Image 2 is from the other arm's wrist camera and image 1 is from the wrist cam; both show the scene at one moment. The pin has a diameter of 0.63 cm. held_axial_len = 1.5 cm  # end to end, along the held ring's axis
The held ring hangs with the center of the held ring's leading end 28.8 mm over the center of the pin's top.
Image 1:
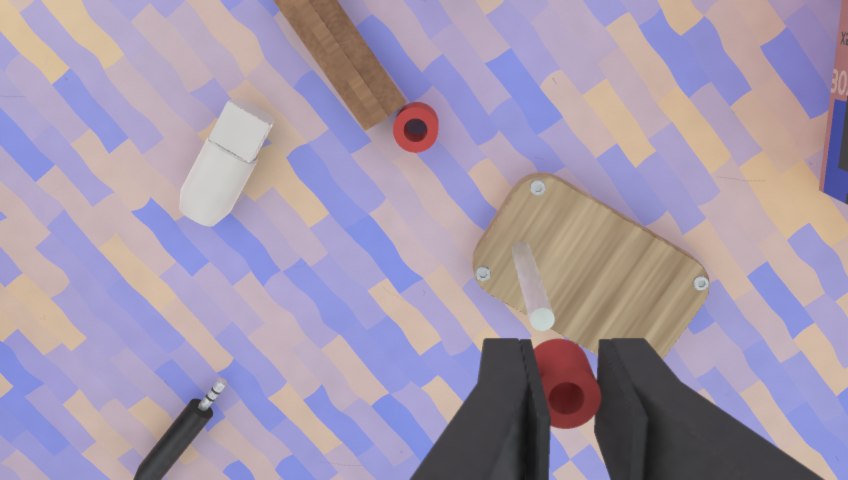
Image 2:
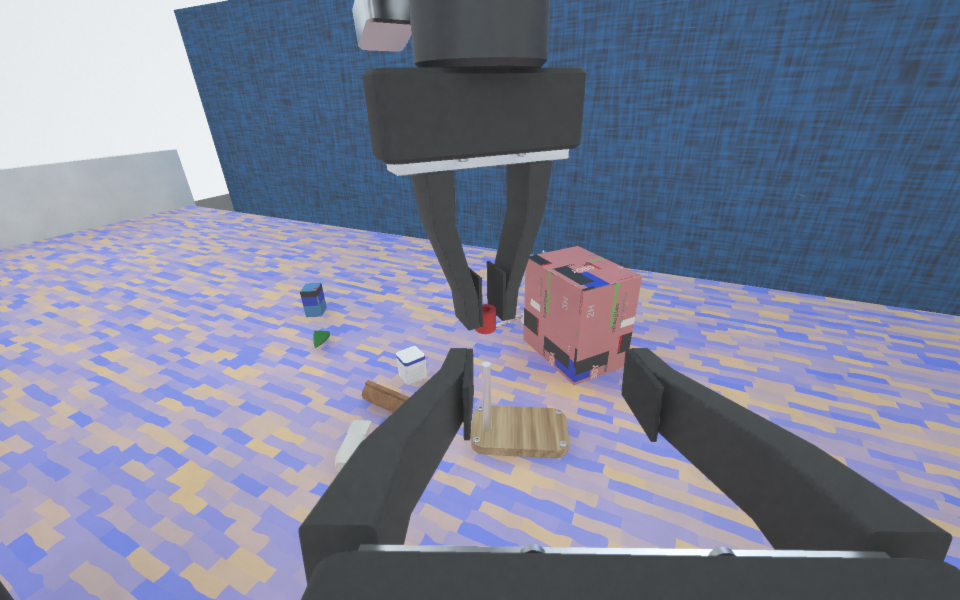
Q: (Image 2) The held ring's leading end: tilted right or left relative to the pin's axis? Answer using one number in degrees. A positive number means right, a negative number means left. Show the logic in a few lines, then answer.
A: Leading end at (485, 329)
10 mm back along its center line: (485, 316)
If it were straight, that would be at (485, 316)
The difference has a component of 0.0 px left
At about 1.52 px/mm, that's 0.0 / 1.52 = 0.0 mm
Its tail end leans asin(0.0 / 10) = 0° that way
So: 0
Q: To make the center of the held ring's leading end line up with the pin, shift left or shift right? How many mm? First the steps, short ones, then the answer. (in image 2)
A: Leading end at (485, 329), pin at (486, 364)
Gap along the axis ≈ 28.8 mm
Pushed straight on, it lands at (486, 364)
Its miss has a component of 0.0 px right
Scale that way ≈ 1.42 px/mm
Offset = 0.0 / 1.42 = 0.0 mm
So: 0.0 mm
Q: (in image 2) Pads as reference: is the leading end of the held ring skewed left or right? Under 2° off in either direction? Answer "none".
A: none
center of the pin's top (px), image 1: (542, 319)
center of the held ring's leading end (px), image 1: (557, 367)
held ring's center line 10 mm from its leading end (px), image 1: (563, 387)
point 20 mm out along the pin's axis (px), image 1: (552, 351)
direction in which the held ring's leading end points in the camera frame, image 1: [0.03, -0.28, 0.96]
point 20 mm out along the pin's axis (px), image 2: (485, 340)
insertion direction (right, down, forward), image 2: [0.02, 0.89, 0.46]
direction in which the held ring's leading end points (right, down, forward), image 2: [0.02, 0.89, 0.46]
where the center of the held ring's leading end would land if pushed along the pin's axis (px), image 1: (542, 319)
